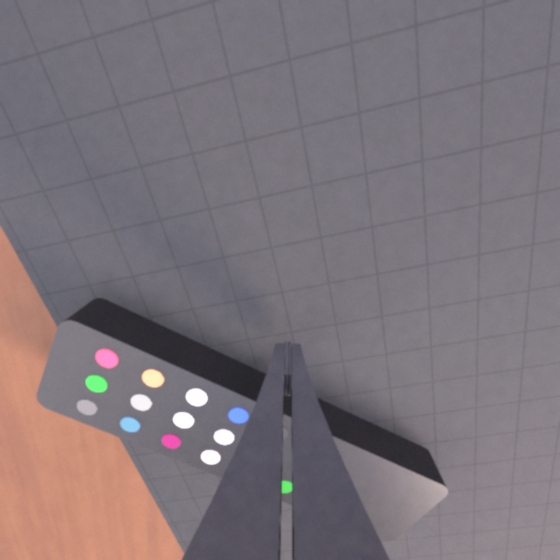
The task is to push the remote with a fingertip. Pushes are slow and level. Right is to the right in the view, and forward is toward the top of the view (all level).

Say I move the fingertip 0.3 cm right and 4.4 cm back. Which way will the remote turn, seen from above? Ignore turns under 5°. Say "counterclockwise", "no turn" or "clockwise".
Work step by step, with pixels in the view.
The push goes from (287, 351) to (294, 443).
In the view, it goes mostly down.
The center of mass is at (255, 430).
The push's line passes right of the center of mass.
Pushing down, right of the center of mass, turns it clockwise.
Answer: clockwise

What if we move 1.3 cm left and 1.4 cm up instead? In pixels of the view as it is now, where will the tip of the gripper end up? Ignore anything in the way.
(245, 376)

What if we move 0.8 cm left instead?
(264, 350)
